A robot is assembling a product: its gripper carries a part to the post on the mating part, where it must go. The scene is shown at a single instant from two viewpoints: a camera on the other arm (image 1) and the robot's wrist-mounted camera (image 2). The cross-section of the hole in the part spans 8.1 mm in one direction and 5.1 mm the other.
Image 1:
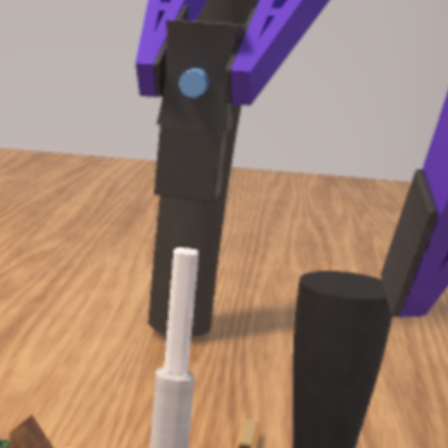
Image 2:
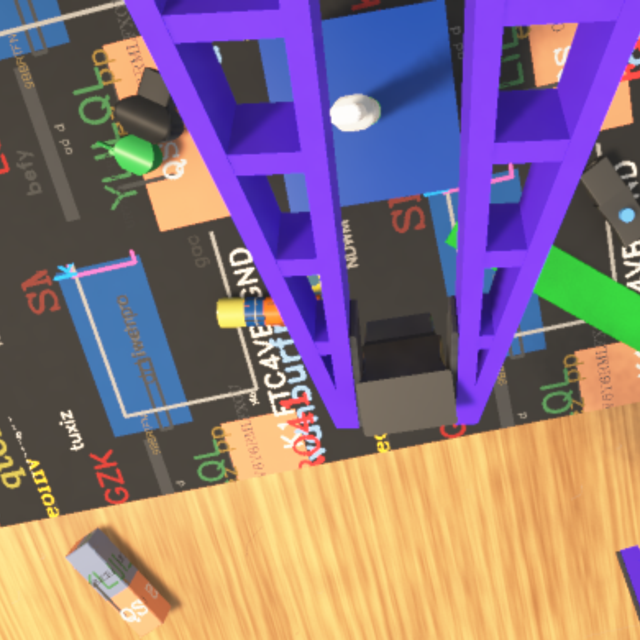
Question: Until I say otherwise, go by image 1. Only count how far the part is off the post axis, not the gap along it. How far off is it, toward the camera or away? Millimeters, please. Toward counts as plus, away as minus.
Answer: +49.7 mm
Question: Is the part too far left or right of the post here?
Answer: left
